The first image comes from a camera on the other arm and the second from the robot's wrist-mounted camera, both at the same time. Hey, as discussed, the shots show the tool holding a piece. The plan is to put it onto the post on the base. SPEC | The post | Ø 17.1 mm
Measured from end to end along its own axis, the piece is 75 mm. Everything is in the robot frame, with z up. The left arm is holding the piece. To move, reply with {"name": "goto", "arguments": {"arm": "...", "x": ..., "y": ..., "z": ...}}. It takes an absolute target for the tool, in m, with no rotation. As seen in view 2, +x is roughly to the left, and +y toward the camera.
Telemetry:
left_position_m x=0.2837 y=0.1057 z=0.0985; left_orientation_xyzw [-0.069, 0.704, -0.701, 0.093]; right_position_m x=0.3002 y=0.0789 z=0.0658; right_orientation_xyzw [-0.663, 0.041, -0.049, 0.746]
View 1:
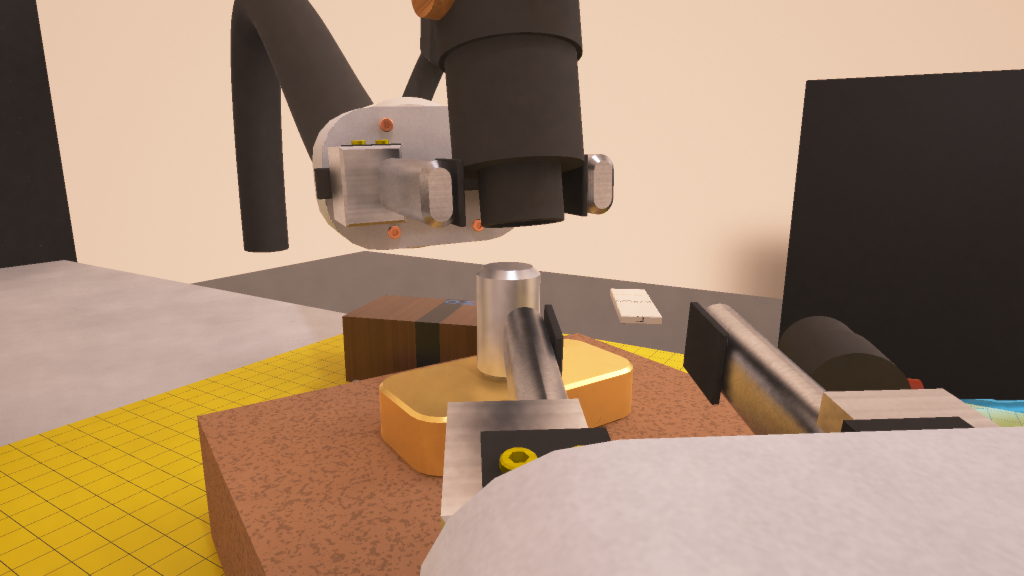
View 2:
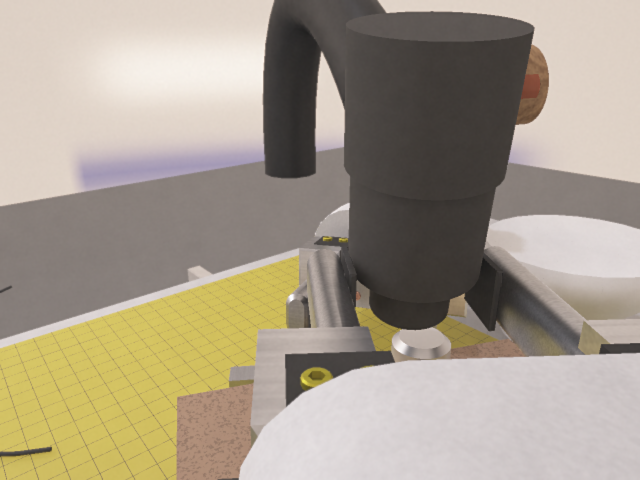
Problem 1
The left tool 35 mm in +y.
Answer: {"name": "goto", "arguments": {"arm": "left", "x": 0.2837, "y": 0.1407, "z": 0.0985}}
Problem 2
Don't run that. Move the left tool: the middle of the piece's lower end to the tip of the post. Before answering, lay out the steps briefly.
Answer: Now at x=0.2837 y=0.1057 z=0.0985
Move by x=-0.0042 y=-0.0014 z=-0.0111
x: 0.2837 - 0.0042 = 0.2795
y: 0.1057 - 0.0014 = 0.1043
z: 0.0985 - 0.0111 = 0.0874
Final answer: {"name": "goto", "arguments": {"arm": "left", "x": 0.2795, "y": 0.1043, "z": 0.0874}}
